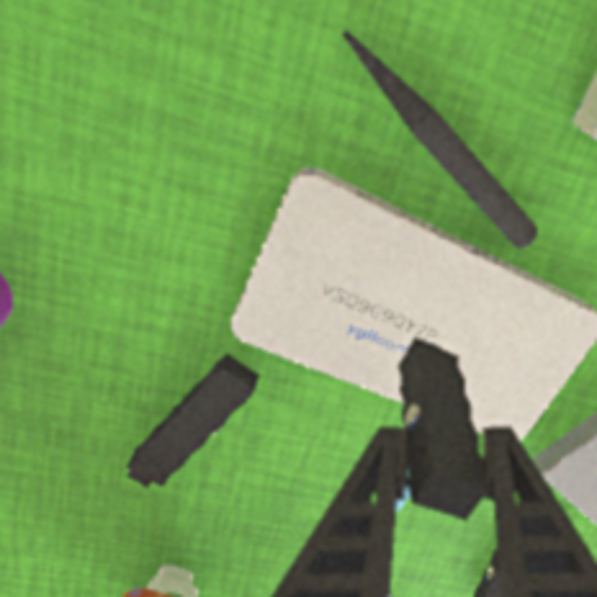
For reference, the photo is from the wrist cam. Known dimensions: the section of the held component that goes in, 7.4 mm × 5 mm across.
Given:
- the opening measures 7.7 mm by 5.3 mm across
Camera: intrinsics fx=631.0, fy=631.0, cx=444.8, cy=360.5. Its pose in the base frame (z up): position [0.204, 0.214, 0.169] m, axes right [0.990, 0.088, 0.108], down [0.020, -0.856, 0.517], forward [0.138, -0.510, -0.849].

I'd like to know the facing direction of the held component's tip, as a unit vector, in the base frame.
[0.00, 0.00, -1.00]
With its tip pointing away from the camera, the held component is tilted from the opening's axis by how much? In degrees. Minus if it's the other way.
0.0
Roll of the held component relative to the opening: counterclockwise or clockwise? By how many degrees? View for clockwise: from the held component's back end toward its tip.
Unclear from this view: somewhere between 13.0° clockwise and 15.0° counterclockwise. I'd look again from closer, or from another side.
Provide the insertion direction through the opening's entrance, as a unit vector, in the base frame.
[0.00, 0.00, -1.00]
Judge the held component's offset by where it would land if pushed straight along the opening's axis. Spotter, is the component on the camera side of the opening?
Yes
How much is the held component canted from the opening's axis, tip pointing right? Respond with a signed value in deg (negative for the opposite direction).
0.0
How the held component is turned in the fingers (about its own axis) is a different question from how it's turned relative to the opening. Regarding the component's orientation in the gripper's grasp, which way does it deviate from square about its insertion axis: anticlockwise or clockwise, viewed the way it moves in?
Clockwise
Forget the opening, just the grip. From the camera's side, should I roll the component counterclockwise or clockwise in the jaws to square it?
counterclockwise
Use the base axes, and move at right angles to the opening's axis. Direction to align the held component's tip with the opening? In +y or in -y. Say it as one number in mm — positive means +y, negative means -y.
-12.2
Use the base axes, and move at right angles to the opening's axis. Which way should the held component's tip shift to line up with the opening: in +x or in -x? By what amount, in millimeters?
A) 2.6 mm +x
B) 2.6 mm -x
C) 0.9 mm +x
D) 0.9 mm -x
A
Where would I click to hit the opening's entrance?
(426, 348)
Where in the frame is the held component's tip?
(426, 350)
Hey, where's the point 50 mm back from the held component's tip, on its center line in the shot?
(448, 483)
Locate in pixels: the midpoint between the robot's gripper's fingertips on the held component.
(445, 437)
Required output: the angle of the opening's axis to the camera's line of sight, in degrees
30.5°
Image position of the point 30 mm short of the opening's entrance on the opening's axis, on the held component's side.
(435, 407)
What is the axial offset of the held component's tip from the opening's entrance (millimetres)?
21.9 mm
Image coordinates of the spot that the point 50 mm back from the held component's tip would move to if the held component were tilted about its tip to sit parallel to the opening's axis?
(448, 483)
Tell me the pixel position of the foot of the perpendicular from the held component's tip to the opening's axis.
(432, 389)
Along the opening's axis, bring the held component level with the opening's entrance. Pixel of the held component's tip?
(420, 311)
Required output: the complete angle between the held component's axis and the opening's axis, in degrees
0.1°
